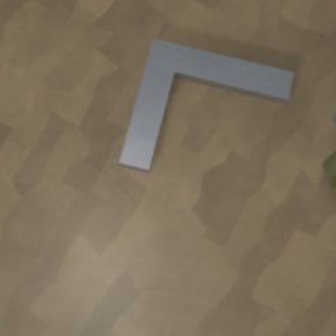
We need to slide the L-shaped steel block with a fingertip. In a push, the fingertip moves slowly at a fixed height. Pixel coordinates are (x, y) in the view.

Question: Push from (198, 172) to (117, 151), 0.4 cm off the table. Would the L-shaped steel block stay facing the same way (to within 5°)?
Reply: No.
